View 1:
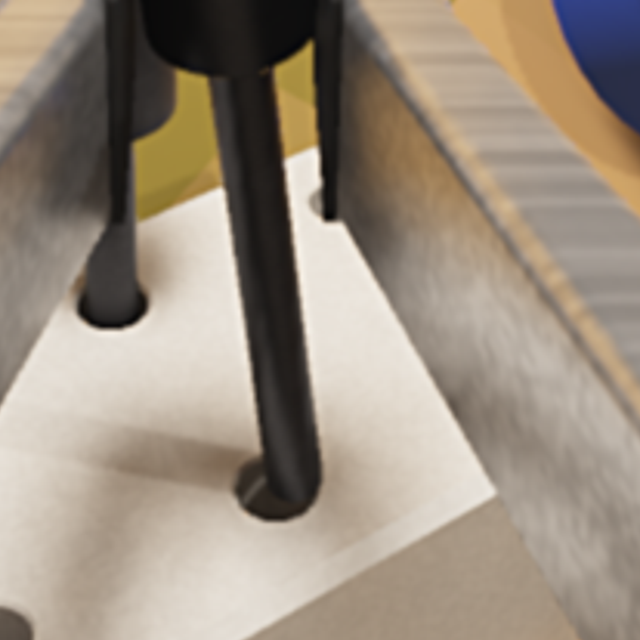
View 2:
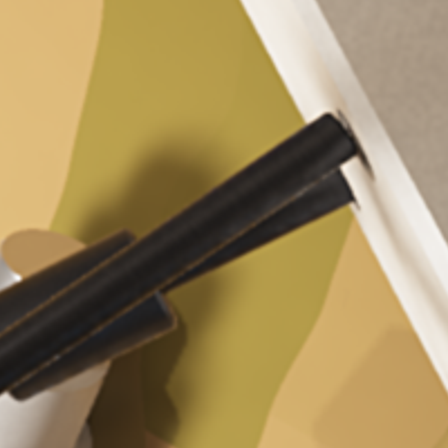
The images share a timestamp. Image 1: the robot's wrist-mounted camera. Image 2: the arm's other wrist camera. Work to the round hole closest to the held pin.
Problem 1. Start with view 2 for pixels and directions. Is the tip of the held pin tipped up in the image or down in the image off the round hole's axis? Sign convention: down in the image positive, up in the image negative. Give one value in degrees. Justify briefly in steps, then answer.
Tip at (344, 131)
30 mm back along its center line: (79, 311)
If it were straight, that would be at (58, 274)
The difference has a component of 41.9 px down in the image
At about 10.25 px/mm, that's 41.9 / 10.25 = 4.1 mm
Its back end leans asin(4.1 / 30) = 8° that way, so its tip points up in the image
Final answer: -8
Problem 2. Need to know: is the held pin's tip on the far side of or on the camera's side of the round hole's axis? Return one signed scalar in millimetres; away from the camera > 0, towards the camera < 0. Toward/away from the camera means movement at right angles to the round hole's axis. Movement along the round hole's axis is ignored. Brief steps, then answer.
View 2: tip at (344, 131), round hole at (356, 146)
View 1: tip at (295, 479), round hole at (275, 487)
Let g be the gap along the axis, d the offset away from view 2's camera, and s the offset downward in view 2
s ≈ -1.7 mm
In view 2 it looks 0.4 mm out along the axis: 0.99 g + 0.1 d = 0.4
In view 1 it looks 0.7 mm out along the axis: 0.68 g + 0.64 d - 0.36 s = 0.7
Solving: g = 0.4 mm, d = -0.3 mm
Final answer: -0.3
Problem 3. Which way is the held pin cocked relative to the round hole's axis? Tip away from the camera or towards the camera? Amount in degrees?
Away, 2°
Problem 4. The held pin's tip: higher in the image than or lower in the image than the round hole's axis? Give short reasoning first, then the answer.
Tip at (344, 131), round hole at (356, 146)
Gap along the axis ≈ 0.5 mm
Pushed straight in, it lands at (348, 129)
Its miss has a component of 18.5 px up in the image
Scale that way ≈ 10.67 px/mm
Offset = 18.5 / 10.67 = 1.7 mm
Final answer: Higher
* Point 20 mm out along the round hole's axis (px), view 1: (278, 312)
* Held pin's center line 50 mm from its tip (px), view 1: (236, 42)
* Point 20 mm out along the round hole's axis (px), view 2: (163, 242)
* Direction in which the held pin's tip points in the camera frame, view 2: [0.81, -0.56, -0.17]
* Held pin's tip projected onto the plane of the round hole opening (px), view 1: (294, 483)
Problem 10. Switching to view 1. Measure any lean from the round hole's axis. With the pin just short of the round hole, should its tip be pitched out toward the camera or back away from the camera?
Out toward the camera
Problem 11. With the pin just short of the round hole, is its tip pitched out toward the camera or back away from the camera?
Back away from the camera
